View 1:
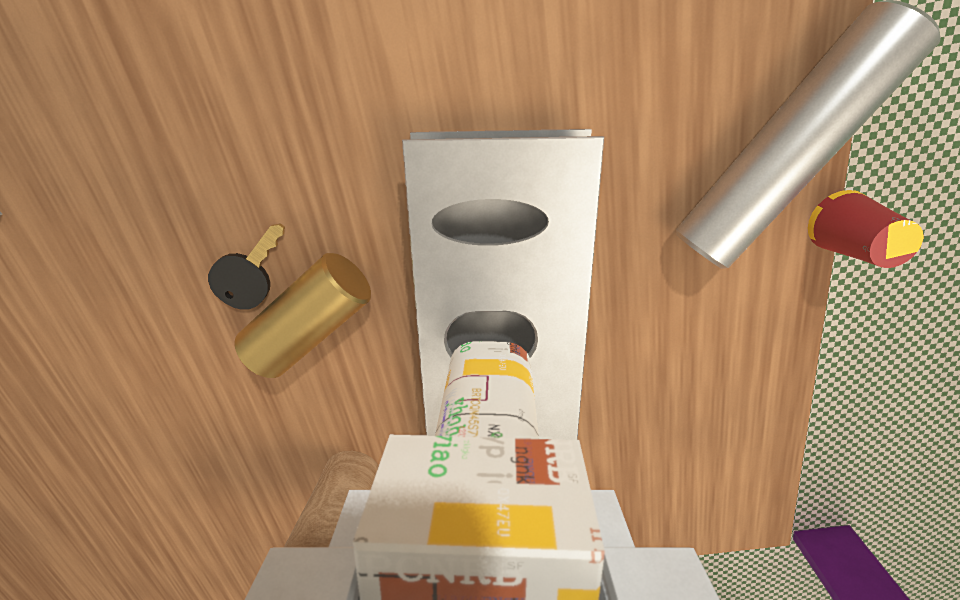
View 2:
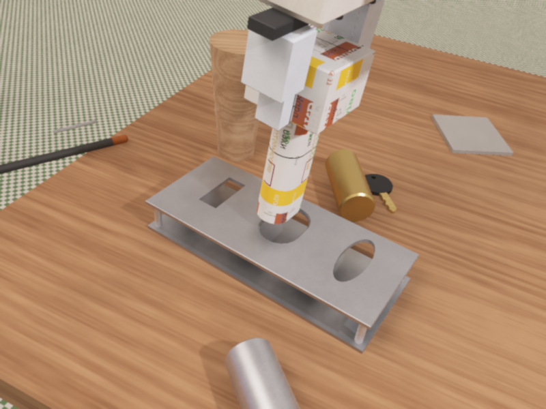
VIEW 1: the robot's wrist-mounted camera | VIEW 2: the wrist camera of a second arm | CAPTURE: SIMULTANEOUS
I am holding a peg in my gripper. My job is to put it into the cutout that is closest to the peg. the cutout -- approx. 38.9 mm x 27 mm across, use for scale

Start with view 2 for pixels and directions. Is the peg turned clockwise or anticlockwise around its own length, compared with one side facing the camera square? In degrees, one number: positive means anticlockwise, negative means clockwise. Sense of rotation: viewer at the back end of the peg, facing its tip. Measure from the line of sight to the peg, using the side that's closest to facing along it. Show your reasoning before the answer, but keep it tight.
Across its tip, its midline runs from (265, 201) to (291, 216)
Square to the camera, that would run from (262, 205) to (293, 212)
So it's rolled about 26° clockwise
Final answer: -26

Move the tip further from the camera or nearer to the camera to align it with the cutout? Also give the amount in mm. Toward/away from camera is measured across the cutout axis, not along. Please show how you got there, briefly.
View 2: tip at (278, 209), cutout at (284, 223)
View 1: tip at (490, 364), cutout at (490, 340)
Let g be the gap along the axis, d the offset away from view 2's camera, and s the offset to the right in view 2
s ≈ -5.4 mm
In view 2 it looks 9.0 mm out along the axis: 0.76 g + 0.65 d + 0.01 s = 9.0
In view 1 it looks -0.6 mm across the axis (right is positive): -0.89 d - 0.46 s = -0.6
Solving: g = 8.9 mm, d = 3.5 mm
Final answer: 3.5 mm nearer

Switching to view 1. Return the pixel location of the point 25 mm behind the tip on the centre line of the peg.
(488, 397)

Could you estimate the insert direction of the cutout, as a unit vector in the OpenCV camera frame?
[0.00, -0.43, 0.90]

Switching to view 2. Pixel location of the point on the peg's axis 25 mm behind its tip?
(285, 179)

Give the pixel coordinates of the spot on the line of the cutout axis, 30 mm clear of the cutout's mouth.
(289, 188)

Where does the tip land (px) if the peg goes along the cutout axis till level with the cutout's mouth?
(277, 219)

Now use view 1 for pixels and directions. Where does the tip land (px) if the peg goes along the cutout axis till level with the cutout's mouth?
(490, 353)

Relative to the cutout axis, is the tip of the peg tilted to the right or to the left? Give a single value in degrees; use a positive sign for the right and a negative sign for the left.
2

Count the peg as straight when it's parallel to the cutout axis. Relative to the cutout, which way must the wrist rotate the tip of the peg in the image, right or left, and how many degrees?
Left, 2 degrees

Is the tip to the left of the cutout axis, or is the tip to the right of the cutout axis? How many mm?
0.6 mm left

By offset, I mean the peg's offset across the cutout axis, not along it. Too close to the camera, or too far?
Too far.

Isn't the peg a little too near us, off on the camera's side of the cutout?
No
